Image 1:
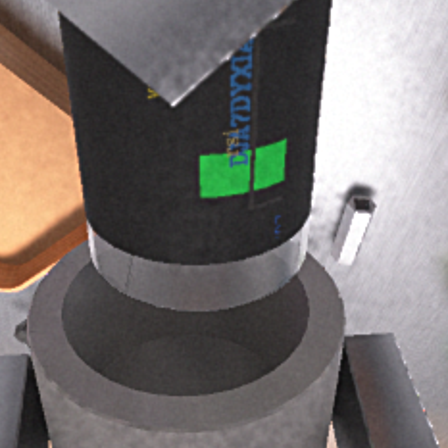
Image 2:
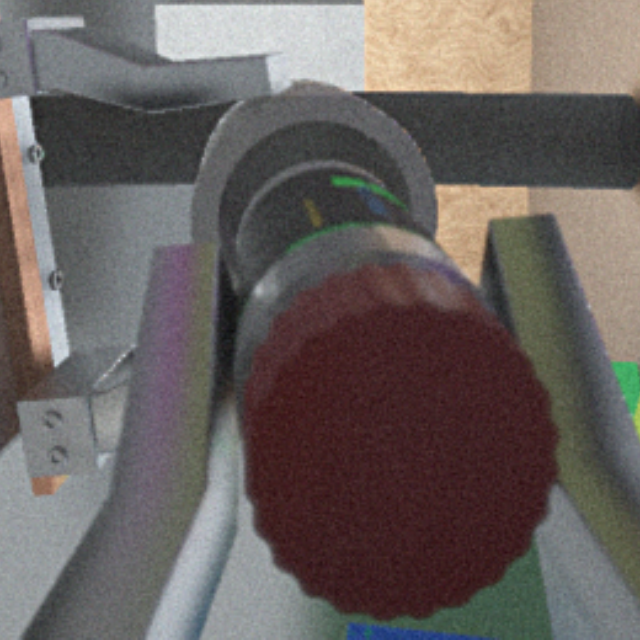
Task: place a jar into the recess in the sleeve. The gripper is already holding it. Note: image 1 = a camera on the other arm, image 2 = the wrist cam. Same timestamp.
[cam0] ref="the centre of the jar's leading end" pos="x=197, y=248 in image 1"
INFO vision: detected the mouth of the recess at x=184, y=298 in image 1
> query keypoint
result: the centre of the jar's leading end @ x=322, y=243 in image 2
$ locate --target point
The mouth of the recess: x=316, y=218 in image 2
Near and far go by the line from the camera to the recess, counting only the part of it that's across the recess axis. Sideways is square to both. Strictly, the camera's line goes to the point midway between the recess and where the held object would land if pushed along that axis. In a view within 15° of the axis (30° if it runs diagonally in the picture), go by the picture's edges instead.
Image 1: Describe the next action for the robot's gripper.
It's lined up and straight, so slide it straight in.

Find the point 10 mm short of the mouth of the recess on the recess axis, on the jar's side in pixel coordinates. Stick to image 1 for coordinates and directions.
x=182, y=249

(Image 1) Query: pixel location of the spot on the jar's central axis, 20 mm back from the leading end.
x=195, y=130

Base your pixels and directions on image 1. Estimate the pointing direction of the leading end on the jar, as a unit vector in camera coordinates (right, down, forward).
[0.04, 0.84, 0.54]

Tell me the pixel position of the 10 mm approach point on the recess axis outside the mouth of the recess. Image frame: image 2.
x=321, y=231

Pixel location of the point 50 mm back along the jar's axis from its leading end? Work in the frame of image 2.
x=364, y=352

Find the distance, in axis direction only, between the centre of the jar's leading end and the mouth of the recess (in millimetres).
10.4 mm

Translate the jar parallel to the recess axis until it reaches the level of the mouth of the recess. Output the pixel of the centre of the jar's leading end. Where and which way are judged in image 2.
x=316, y=229

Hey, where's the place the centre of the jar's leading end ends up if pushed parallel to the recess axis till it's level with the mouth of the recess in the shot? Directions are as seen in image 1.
x=198, y=299
